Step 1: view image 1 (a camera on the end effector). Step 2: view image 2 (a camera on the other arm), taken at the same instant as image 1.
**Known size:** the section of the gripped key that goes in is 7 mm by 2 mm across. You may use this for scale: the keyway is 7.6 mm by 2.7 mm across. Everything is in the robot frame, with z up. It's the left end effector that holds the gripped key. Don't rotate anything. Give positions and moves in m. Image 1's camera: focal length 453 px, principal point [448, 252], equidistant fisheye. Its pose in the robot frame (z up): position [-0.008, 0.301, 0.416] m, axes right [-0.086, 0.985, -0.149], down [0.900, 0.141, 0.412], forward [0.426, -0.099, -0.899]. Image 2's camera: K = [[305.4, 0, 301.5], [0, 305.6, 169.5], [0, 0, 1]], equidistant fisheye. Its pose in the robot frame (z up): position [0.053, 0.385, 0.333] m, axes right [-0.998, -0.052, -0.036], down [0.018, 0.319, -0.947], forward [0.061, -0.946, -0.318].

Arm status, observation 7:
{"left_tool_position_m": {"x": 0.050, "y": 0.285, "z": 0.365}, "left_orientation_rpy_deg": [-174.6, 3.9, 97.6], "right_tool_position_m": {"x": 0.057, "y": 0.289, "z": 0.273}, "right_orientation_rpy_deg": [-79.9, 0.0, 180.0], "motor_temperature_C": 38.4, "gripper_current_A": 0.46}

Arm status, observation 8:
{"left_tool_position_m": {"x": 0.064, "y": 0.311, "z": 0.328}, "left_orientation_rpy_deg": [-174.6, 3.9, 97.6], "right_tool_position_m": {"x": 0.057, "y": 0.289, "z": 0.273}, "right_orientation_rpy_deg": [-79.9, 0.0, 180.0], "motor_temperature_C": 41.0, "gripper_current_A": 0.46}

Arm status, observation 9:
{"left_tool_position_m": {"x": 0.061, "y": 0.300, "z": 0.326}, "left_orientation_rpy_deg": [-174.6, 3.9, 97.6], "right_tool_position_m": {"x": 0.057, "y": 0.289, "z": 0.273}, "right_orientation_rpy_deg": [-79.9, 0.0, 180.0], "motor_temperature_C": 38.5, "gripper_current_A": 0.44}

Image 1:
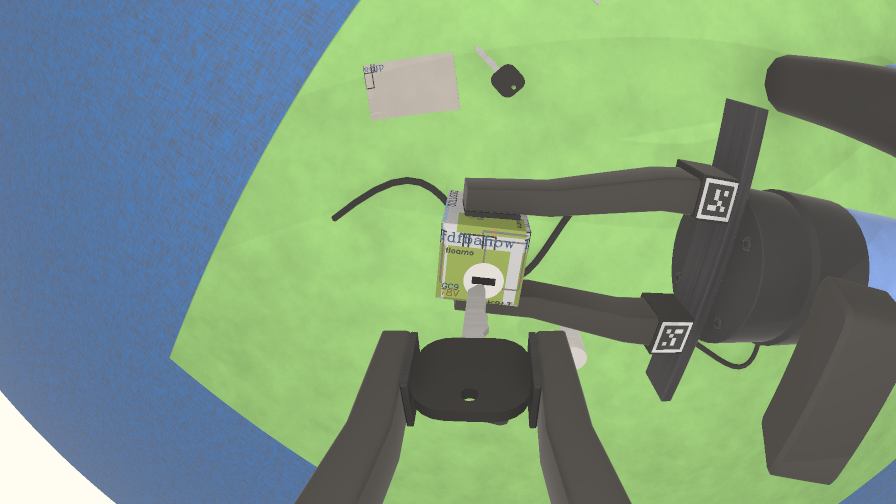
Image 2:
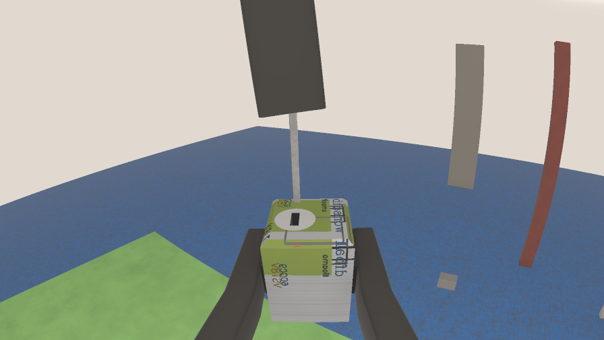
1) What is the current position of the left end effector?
{"x": 0.061, "y": 0.300, "z": 0.326}

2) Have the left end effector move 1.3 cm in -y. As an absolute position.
{"x": 0.061, "y": 0.287, "z": 0.326}

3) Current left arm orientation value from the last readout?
[-174.6, 3.9, 97.6]

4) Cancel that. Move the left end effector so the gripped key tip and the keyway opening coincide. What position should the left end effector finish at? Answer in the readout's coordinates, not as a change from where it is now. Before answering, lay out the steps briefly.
Now at {"x": 0.061, "y": 0.300, "z": 0.326}
Move by {"x": 0.001, "y": 0.001, "z": -0.006}
x: 0.061 + 0.001 = 0.062
y: 0.300 + 0.001 = 0.301
z: 0.326 - 0.006 = 0.320
=> {"x": 0.062, "y": 0.301, "z": 0.320}
